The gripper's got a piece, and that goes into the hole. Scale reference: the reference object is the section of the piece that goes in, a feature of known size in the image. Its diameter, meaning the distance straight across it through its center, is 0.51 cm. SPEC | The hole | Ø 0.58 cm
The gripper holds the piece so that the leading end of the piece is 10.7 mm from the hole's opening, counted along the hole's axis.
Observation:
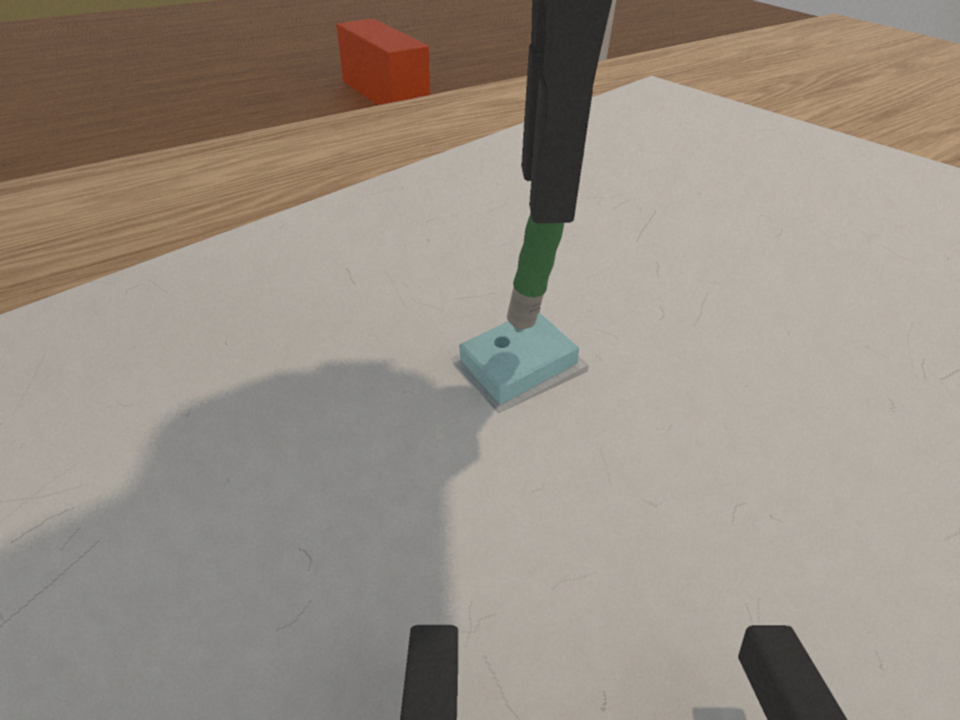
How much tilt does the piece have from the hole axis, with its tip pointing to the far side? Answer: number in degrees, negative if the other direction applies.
3
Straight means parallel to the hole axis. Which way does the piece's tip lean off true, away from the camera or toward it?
Away
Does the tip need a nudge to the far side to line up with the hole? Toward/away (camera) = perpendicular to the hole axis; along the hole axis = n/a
Yes
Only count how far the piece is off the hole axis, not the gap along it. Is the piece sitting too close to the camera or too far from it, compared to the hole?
Too close
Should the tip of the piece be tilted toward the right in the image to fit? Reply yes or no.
yes
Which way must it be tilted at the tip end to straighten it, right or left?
right
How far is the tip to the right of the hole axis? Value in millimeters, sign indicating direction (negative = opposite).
5.8
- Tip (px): (518, 330)
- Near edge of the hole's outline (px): (501, 347)
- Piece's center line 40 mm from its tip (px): (543, 234)
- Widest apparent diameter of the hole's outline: 16 px
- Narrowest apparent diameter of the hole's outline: 11 px
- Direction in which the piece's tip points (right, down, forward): [-0.13, 0.64, 0.76]
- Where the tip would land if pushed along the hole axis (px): (518, 352)
